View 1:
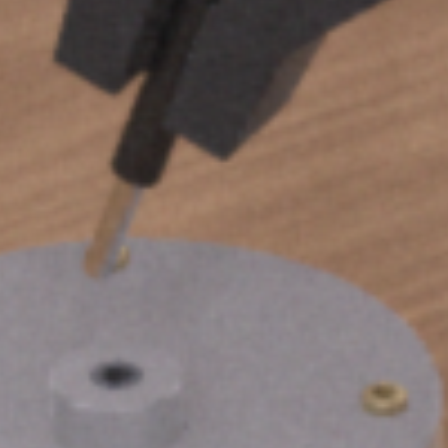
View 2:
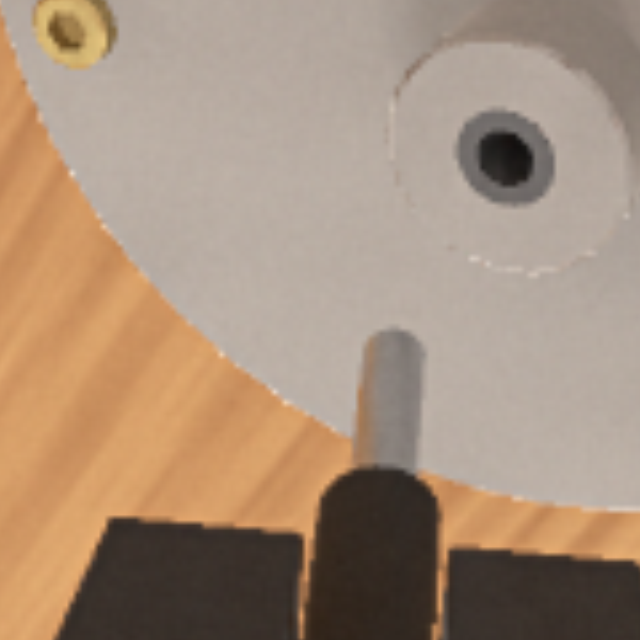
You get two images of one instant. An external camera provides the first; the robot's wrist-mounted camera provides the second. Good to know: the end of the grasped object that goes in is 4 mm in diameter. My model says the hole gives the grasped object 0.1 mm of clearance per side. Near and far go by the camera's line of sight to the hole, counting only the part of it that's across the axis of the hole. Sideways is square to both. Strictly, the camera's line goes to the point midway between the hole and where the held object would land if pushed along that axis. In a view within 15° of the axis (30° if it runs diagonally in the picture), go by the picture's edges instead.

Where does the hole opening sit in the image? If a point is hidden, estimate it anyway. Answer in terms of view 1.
(116, 375)

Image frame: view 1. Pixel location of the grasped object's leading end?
(94, 273)

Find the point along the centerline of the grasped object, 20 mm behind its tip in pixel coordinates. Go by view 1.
(140, 158)

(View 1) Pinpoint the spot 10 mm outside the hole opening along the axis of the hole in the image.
(113, 311)

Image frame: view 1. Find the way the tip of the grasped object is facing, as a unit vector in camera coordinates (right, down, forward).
[-0.27, 0.76, 0.60]

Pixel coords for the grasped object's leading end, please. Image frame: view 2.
(394, 350)

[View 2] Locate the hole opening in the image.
(505, 158)

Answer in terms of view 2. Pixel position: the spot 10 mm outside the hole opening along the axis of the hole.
(450, 220)

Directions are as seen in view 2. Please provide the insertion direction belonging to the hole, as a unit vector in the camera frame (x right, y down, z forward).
[0.37, -0.41, 0.84]

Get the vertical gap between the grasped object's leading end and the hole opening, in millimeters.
18.6

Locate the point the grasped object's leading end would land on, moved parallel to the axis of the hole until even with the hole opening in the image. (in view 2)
(501, 224)

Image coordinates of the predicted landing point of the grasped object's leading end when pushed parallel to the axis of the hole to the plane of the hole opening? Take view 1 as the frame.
(99, 393)

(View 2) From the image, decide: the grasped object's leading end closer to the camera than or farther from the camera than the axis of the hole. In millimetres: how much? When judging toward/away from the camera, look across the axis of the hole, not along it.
4.4 mm farther

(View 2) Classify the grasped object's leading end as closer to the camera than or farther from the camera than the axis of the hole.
Farther

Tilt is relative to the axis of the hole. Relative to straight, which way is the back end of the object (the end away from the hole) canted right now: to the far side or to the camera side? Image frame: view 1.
Camera side

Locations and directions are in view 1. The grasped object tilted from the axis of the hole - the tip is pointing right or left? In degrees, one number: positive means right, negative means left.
-19

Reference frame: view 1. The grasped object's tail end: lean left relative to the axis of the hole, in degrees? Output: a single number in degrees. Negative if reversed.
-19
